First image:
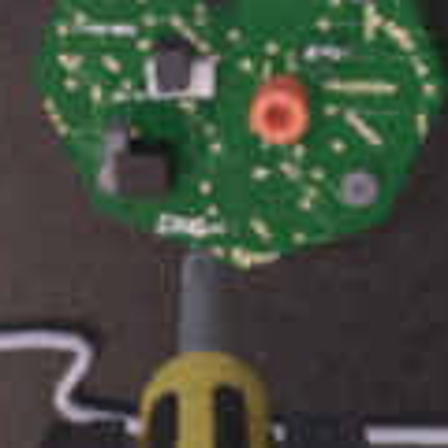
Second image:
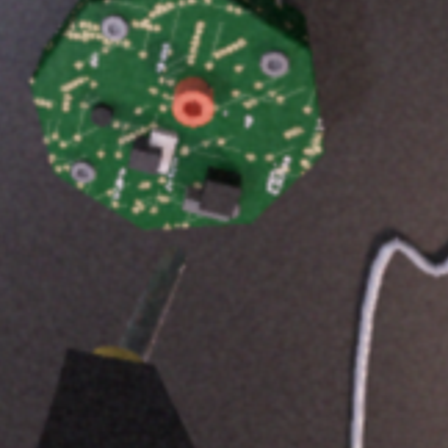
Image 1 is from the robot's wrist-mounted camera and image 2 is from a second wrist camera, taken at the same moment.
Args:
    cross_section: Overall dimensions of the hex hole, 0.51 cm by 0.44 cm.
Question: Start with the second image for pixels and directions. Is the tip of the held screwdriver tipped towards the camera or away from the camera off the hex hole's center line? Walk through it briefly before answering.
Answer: Tip at (175, 255)
30 mm back along its center line: (134, 348)
If it were straight, that would be at (164, 383)
The difference has a component of 25.2 px towards the camera
At about 4.59 px/mm, that's 25.2 / 4.59 = 5.5 mm
Its back end leans asin(5.5 / 30) = 11° that way, so its tip points away from the camera
Answer: Away
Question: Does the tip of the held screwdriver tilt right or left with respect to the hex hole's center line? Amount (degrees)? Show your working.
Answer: Tip at (175, 255)
30 mm back along its center line: (134, 348)
If it were straight, that would be at (164, 383)
The difference has a component of 32.6 px left
At about 6.56 px/mm, that's 32.6 / 6.56 = 5.0 mm
Its back end leans asin(5.0 / 30) = 10° that way, so its tip points right
Answer: Right, 10°
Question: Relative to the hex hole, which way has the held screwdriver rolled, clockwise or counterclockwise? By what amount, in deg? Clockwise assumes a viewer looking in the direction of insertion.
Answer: Hard to tell from this view: probably between 11° clockwise and 19° counterclockwise. A closer look or another angle would help.
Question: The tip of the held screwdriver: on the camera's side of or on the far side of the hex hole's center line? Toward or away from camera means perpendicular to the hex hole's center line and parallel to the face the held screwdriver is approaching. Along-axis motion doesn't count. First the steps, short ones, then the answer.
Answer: The second image: tip at (175, 255), hex hole at (193, 109)
The first image: tip at (202, 262), hex hole at (278, 117)
Let g be the gap along the axis, d the offset away from the second image's camera, and s the offset to the right in the second image
s ≈ -1.1 mm
In the second image it looks 27.5 mm out along the axis: 0.52 g + 0.85 d = 27.5
In the first image it looks -5.9 mm across the axis (right is positive): -0.94 d + 0.35 s = -5.9
Solving: g = 43.3 mm, d = 5.9 mm
Answer: Far side
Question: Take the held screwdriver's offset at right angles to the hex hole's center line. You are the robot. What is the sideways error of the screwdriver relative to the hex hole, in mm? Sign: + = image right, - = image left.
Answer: -1.1 mm
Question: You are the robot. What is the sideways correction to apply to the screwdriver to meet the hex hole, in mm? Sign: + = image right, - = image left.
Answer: +1.1 mm
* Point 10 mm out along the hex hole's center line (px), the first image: (273, 145)
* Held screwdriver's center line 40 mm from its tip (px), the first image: (204, 422)
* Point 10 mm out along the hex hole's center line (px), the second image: (191, 133)
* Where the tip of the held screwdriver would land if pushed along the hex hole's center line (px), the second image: (186, 130)
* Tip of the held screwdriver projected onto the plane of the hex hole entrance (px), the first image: (241, 115)
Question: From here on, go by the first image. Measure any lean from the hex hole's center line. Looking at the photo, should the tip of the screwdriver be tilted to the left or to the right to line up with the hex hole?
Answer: To the right.
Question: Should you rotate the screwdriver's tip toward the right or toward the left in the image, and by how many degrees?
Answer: Toward the right, 6°
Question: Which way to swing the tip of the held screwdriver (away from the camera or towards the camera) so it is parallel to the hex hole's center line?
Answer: Towards
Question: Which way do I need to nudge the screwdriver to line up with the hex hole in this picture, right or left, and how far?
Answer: Right, 5.8 mm
